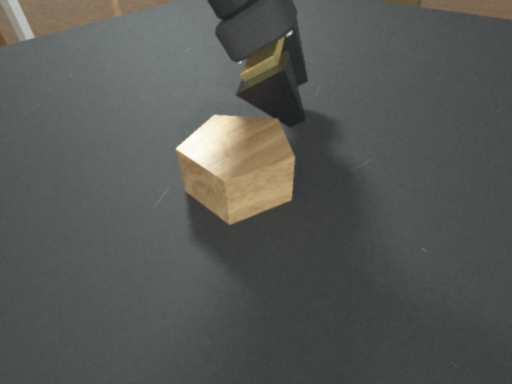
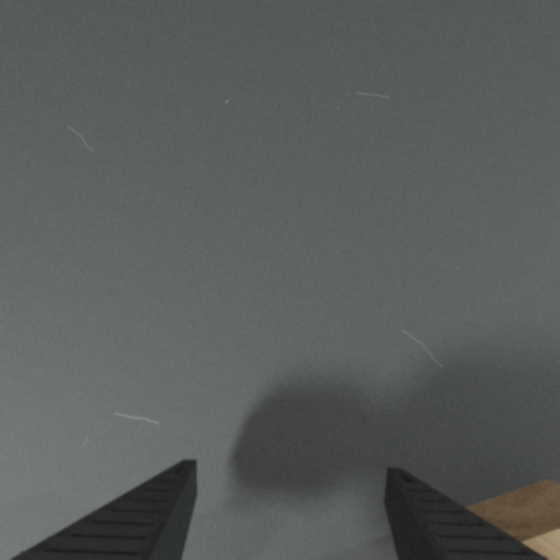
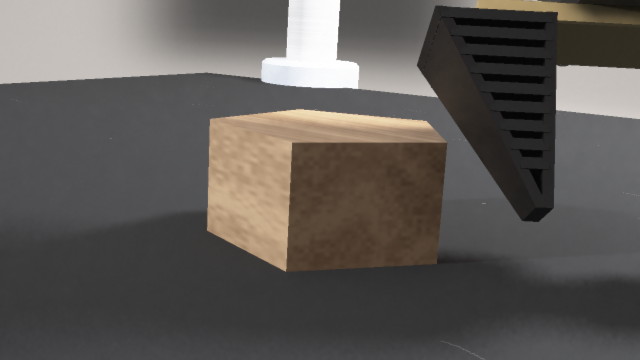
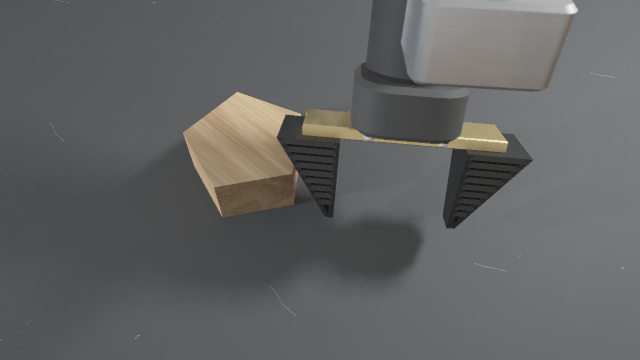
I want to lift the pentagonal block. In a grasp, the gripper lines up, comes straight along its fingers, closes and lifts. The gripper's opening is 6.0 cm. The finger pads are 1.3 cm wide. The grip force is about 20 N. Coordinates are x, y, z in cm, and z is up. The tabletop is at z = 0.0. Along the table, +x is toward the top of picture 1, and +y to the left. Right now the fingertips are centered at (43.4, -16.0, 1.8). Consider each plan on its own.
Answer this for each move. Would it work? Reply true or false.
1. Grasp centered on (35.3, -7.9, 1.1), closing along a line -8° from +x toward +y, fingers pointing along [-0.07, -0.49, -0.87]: false
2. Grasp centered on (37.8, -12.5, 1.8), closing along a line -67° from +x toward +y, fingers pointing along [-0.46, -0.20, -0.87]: false
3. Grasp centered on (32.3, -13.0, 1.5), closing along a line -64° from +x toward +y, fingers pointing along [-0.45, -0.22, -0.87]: true
